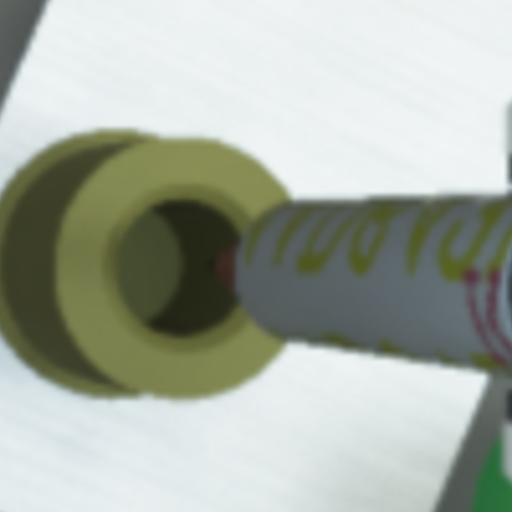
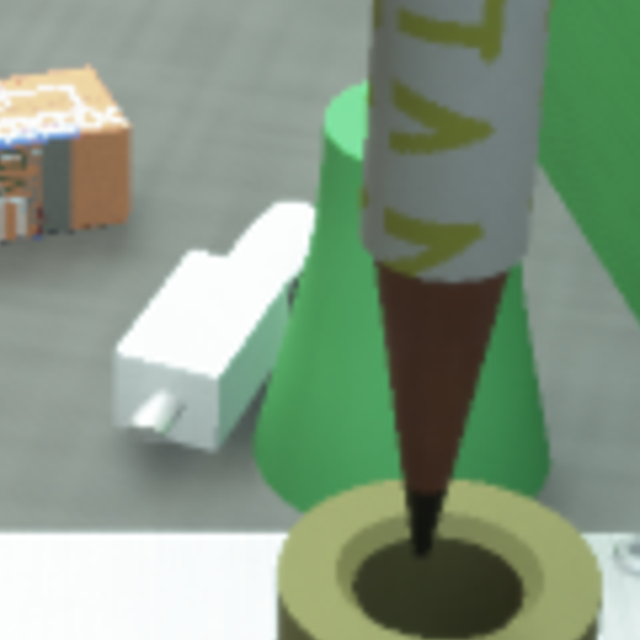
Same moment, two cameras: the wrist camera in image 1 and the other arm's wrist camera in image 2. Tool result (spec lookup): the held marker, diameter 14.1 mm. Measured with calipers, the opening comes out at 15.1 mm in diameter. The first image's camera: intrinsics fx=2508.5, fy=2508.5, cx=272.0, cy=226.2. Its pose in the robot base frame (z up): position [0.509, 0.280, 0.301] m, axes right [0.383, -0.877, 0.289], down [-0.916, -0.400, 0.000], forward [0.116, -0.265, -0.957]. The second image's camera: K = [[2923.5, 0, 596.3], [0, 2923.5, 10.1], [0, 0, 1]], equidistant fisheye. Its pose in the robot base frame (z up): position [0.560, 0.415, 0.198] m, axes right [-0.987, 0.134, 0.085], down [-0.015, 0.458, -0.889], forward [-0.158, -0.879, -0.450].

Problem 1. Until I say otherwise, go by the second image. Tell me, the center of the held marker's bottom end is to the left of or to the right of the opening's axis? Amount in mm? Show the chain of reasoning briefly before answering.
Leading end at [421, 553], opening at [439, 574]
Gap along the axis ≈ 0.2 mm
Pushed straight in, it lands at [421, 555]
Its miss has a component of 19.9 px to the left
Scale that way ≈ 11.39 px/mm
Offset = 19.9 / 11.39 = 1.7 mm
Answer: Left, 1.7 mm
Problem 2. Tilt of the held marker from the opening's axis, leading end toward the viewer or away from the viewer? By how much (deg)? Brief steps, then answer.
If it were straight, the held marker would be seen about 52° from end-on
It's seen about 52° from end-on
Its tail end leans 52 - 52 = 0°
Answer: 0 degrees
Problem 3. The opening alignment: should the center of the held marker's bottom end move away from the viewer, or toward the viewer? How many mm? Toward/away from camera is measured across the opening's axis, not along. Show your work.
The second image: leading end at [421, 553], opening at [439, 574]
The first image: leading end at [214, 266], opening at [186, 268]
Let g be the gap along the axis, d the offset away from the second image's camera, and s the offset to the right in the second image
s ≈ -1.8 mm
In the second image it looks 1.7 mm out along the axis: 0.79 g + 0.62 d = 1.7
In the first image it looks 3.0 mm out along the axis: 0.26 g + 0.86 d - 0.44 s = 3.0
Solving: g = 0.2 mm, d = 2.5 mm
Answer: Toward, 2.5 mm
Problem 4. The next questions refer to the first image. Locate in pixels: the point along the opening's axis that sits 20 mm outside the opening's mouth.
[237, 271]
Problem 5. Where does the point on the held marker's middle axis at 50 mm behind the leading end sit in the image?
[361, 275]
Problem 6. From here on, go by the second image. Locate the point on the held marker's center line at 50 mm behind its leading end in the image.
[457, 55]
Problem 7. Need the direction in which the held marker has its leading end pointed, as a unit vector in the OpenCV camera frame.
[-0.09, 0.89, 0.45]
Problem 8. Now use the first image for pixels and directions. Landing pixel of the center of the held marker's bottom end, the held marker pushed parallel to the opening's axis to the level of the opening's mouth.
[214, 266]
